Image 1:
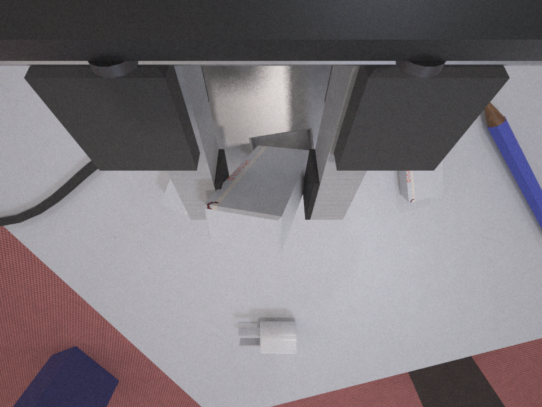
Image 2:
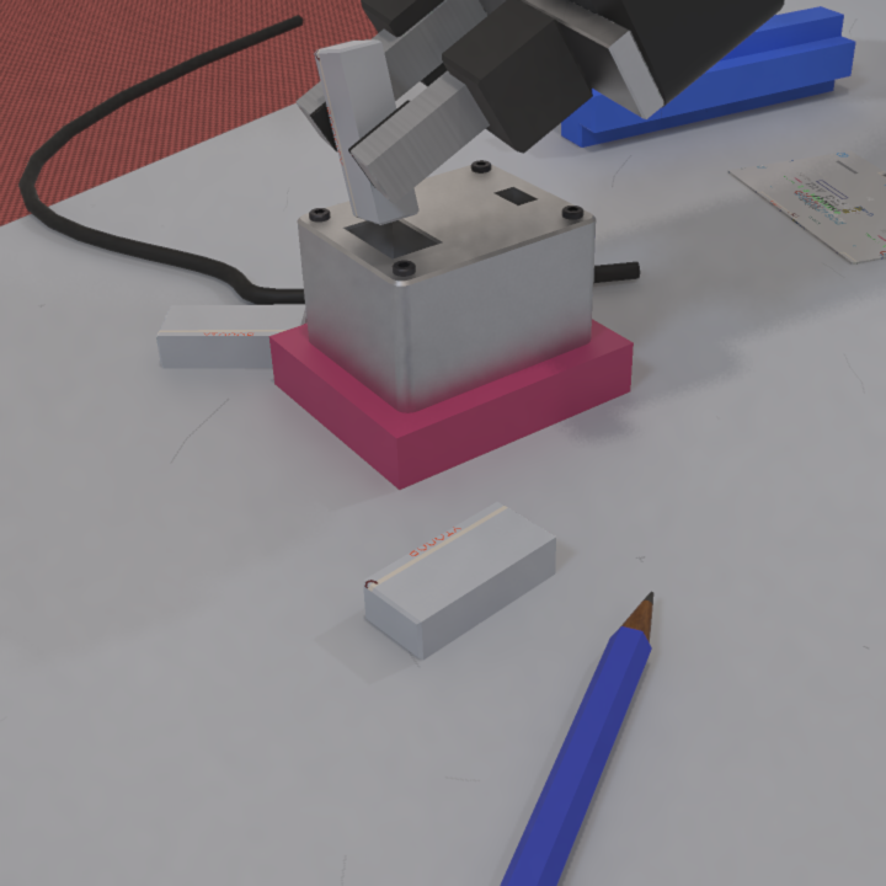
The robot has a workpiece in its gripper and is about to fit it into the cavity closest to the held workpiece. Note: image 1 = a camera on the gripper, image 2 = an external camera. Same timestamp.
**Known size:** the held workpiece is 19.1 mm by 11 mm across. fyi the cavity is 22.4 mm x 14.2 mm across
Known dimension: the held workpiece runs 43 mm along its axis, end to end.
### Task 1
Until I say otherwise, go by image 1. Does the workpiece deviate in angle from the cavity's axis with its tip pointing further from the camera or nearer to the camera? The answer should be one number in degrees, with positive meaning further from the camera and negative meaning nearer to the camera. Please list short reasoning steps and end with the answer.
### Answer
Tip at (283, 161)
30 mm back along its center line: (258, 203)
If it were straight, that would be at (287, 198)
The difference has a component of 3.9 px further from the camera
At about 3.27 px/mm, that's 3.9 / 3.27 = 1.2 mm
Its tail end leans asin(1.2 / 30) = 2° that way, so its tip points nearer to the camera
Answer: -2
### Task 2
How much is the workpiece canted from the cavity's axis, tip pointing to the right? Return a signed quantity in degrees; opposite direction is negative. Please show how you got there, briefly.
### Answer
Tip at (283, 161)
30 mm back along its center line: (258, 203)
If it were straight, that would be at (287, 198)
The difference has a component of 30.2 px to the left
At about 3.66 px/mm, that's 30.2 / 3.66 = 8.3 mm
Its tail end leans asin(8.3 / 30) = 16° that way, so its tip points to the right
Answer: 16
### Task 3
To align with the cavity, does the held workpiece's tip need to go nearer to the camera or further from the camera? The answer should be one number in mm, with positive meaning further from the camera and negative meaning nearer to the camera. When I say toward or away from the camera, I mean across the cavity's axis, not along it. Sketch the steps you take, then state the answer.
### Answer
Image 1: tip at (283, 161), cavity at (282, 152)
Image 2: tip at (386, 216), cavity at (392, 235)
Let g be the gap along the axis, d the offset away from image 1's camera, and s the offset to the right in image 1
s ≈ 0.0 mm
In image 1 it looks 3.2 mm out along the axis: 0.3 g + 0.95 d = 3.2
In image 2 it looks 4.8 mm out along the axis: 0.91 g - 0.21 d - 0.36 s = 4.8
Solving: g = 5.6 mm, d = 1.6 mm
Answer: -1.6
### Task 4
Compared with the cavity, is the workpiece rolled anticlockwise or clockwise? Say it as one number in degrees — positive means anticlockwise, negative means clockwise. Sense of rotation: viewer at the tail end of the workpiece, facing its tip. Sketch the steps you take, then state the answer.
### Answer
Across its tip, its midline runs from (261, 159) to (307, 164)
Matched to the cavity, that would run from (261, 162) to (307, 160)
So it's rolled about 10° clockwise
Answer: -10
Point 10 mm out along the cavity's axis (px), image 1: (283, 161)
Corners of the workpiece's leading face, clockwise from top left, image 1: (260, 146), (308, 151), (307, 176), (261, 170)
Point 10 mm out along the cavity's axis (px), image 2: (390, 198)
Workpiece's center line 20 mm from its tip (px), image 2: (368, 138)
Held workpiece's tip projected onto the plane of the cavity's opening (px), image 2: (387, 236)
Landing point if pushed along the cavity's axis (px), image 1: (283, 156)
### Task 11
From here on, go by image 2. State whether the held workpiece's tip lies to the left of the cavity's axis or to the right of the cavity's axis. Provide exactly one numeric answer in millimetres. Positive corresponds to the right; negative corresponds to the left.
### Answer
-1.3
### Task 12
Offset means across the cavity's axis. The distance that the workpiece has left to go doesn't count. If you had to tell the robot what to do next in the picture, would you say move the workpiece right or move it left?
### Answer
I'd say move it right.
